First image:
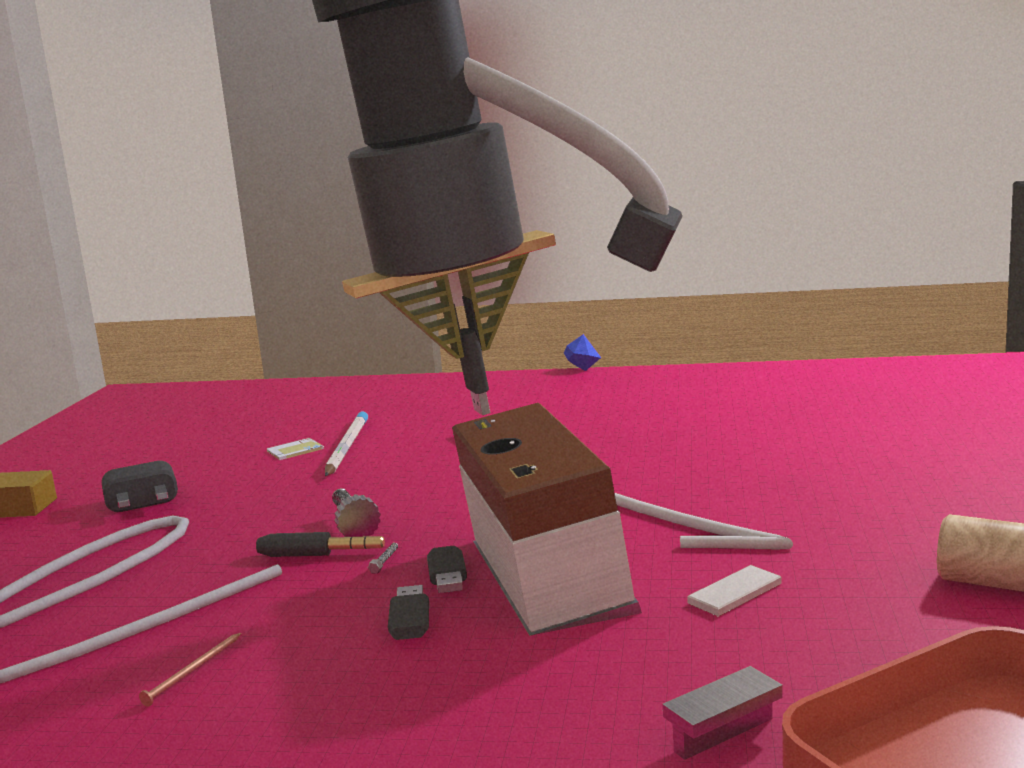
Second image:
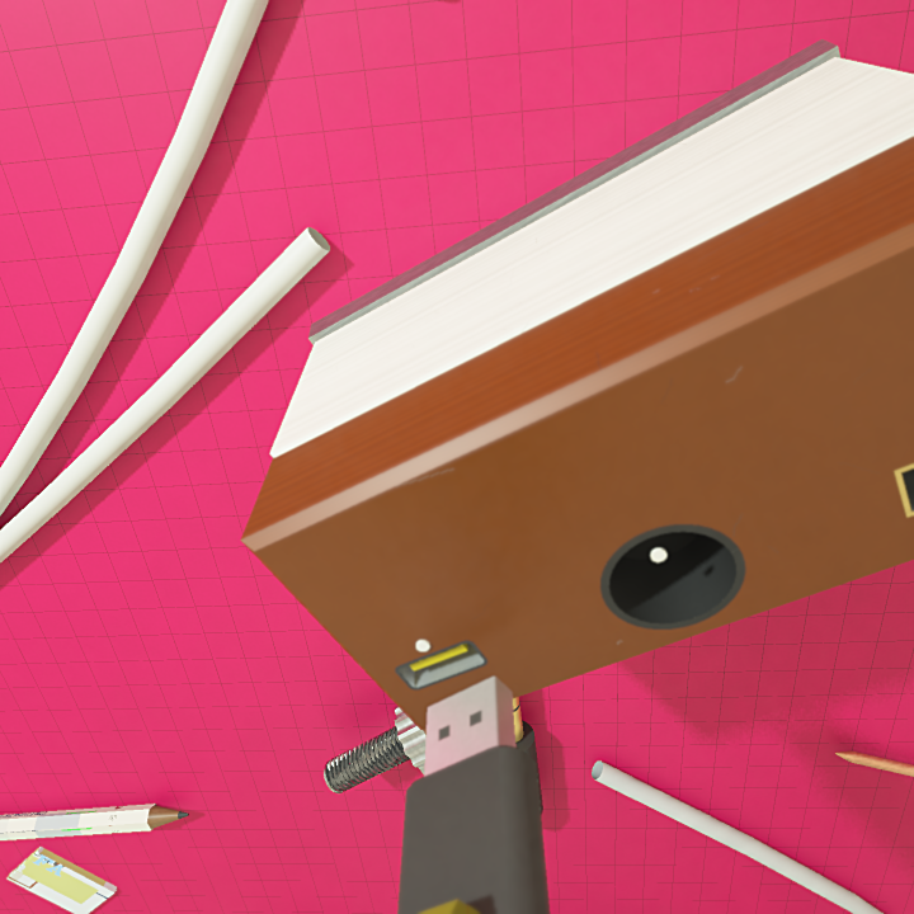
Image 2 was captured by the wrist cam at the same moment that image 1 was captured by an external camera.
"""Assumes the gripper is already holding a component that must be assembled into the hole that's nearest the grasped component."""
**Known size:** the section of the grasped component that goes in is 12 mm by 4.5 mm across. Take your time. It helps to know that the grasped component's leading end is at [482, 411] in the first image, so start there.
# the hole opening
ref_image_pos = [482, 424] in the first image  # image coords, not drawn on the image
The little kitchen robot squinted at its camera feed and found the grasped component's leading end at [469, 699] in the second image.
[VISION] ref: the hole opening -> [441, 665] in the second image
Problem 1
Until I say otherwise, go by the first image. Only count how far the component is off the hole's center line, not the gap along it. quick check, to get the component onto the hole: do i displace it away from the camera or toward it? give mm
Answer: away from the camera, 5.0 mm

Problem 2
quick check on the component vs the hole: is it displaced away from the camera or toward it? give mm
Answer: toward the camera, 5.0 mm

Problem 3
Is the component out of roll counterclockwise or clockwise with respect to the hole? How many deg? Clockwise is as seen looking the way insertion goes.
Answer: 7° counterclockwise

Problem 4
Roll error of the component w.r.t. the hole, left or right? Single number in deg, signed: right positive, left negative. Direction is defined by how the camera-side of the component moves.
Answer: 7

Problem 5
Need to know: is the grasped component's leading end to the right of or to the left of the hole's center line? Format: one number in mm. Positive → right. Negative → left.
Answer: 1.1

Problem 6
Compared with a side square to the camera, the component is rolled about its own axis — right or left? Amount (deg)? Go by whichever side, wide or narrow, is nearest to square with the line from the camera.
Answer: 17° right

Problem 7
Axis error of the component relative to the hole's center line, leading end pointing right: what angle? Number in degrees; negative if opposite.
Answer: 0
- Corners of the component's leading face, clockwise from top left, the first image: [474, 410], [482, 407], [490, 413], [482, 415]
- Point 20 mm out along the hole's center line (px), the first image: [475, 387]
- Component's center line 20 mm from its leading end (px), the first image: [474, 374]
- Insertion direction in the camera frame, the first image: [0.19, 0.94, 0.29]
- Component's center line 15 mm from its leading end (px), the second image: [470, 798]
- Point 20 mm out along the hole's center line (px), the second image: [436, 787]
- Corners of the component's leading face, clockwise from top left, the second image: [426, 706], [494, 674], [513, 691], [445, 722]
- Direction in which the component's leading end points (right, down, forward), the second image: [0.01, -0.56, 0.83]
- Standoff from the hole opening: 8.2 mm
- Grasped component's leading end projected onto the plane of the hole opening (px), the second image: [469, 654]
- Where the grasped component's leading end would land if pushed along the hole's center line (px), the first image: [485, 426]
